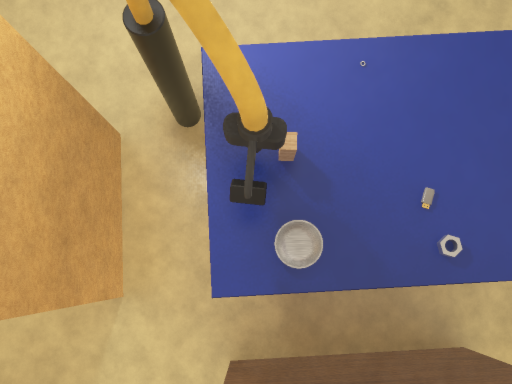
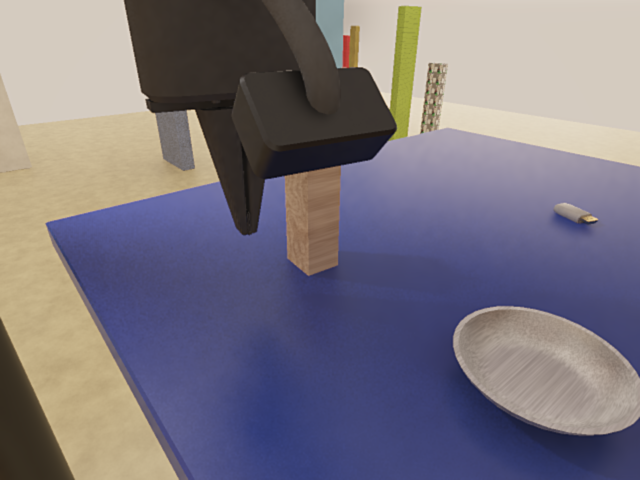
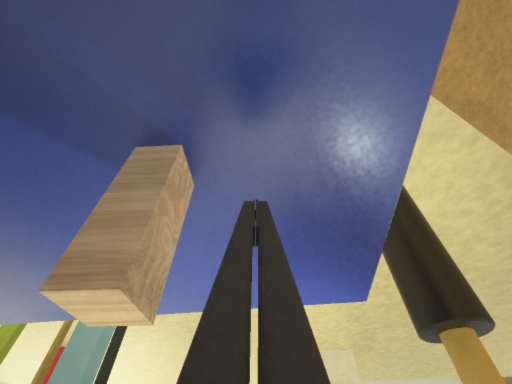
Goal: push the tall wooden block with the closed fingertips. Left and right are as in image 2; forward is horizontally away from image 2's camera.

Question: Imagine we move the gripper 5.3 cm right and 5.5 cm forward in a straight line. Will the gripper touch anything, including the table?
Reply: Yes.
